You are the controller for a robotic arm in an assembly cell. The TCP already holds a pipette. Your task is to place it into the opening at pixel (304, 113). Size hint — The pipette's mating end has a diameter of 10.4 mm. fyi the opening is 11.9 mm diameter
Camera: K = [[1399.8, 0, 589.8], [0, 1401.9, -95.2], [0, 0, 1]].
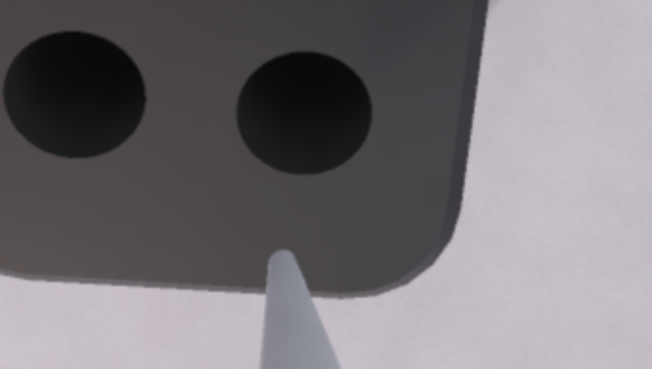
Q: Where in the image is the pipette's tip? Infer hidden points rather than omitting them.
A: (281, 261)

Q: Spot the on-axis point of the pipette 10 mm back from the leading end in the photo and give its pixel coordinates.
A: (292, 329)

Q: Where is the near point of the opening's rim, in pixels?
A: (314, 51)

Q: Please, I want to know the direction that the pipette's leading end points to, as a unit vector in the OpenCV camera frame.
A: [-0.28, -0.27, 0.92]

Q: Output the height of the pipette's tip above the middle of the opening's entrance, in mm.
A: 12 mm

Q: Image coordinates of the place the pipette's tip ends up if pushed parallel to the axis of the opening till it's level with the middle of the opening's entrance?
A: (293, 190)

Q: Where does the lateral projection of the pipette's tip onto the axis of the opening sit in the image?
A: (294, 177)

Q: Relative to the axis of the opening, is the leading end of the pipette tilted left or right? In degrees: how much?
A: Left, 9°

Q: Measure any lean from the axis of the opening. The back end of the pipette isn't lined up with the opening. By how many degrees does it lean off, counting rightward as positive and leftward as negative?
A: +9°

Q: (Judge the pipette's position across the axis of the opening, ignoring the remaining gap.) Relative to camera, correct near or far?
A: Near
